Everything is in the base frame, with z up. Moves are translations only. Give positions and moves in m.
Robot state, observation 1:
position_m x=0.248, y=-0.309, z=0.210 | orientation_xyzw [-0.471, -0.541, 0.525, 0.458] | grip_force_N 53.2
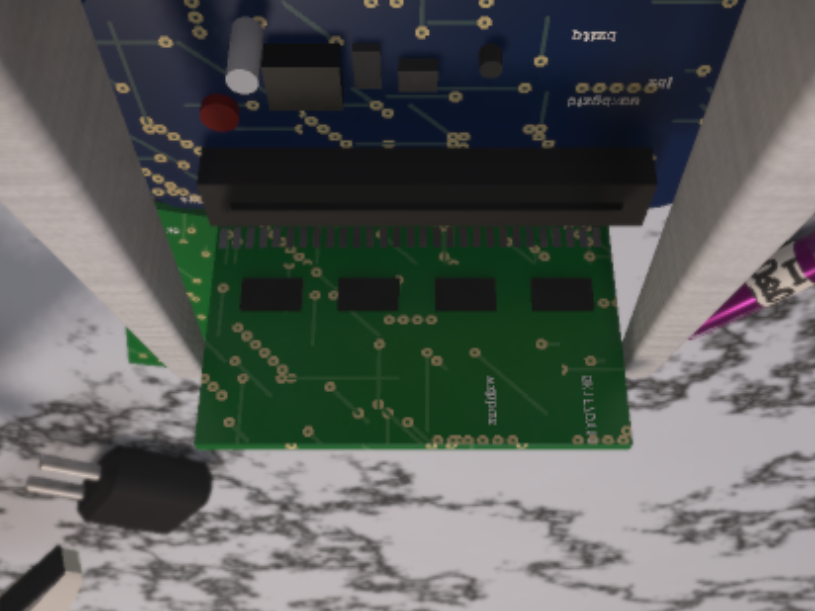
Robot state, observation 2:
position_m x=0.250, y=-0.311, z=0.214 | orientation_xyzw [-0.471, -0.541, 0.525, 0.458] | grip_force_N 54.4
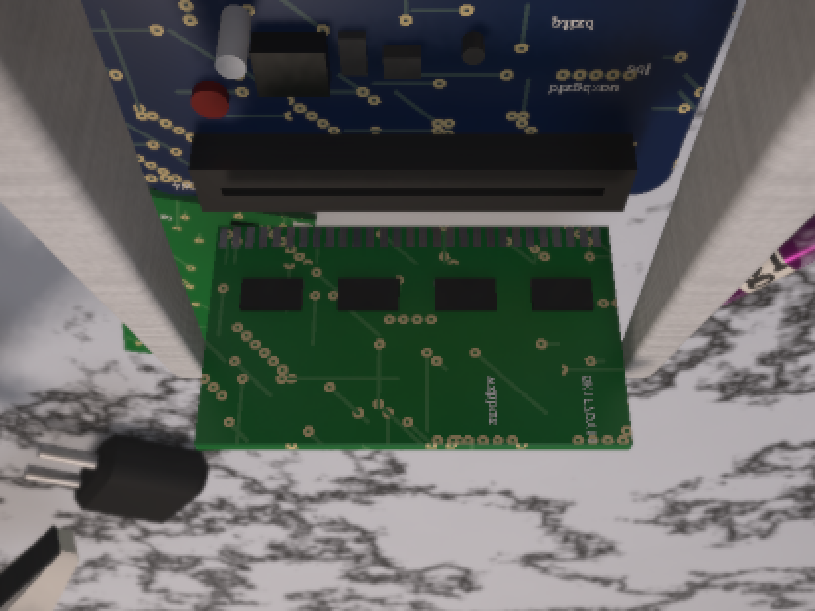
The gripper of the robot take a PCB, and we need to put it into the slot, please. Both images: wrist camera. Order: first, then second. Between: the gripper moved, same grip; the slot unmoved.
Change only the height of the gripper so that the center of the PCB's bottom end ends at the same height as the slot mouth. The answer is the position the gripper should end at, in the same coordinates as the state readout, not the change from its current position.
x=0.250, y=-0.311, z=0.207
